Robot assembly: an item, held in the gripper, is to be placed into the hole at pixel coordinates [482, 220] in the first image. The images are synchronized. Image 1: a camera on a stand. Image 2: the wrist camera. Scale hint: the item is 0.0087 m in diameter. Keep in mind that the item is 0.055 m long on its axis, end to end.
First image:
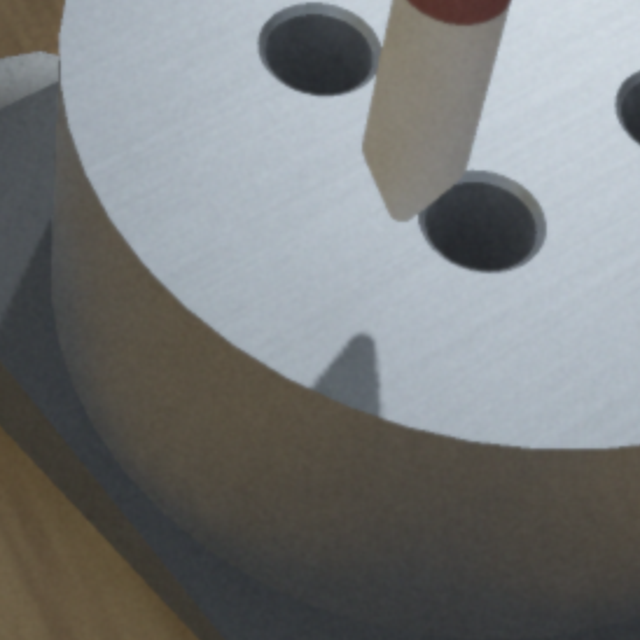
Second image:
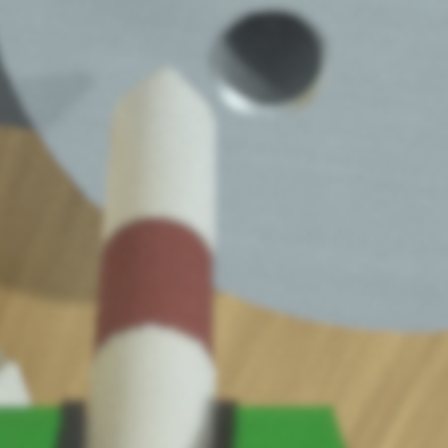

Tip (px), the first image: [401, 212]
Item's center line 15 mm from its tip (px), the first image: [429, 92]
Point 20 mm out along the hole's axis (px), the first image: [523, 68]
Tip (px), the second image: [164, 78]
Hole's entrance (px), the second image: [270, 63]
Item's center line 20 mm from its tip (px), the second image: [159, 208]
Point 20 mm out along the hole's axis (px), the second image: [272, 186]
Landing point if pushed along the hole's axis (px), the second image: [167, 39]
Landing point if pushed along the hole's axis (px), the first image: [390, 261]
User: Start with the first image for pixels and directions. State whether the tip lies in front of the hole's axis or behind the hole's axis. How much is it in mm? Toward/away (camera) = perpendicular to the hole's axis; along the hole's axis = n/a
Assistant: 6.8 mm in front
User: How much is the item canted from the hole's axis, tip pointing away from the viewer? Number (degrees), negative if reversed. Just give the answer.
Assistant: -1
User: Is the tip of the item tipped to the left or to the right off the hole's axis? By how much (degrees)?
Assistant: 0°
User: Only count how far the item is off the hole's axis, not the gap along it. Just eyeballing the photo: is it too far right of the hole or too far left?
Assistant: It's too far left.
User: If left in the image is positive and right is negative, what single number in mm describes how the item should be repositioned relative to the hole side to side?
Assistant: -6.9 mm
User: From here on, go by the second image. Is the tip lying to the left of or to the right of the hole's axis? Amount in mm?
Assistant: 9.5 mm left
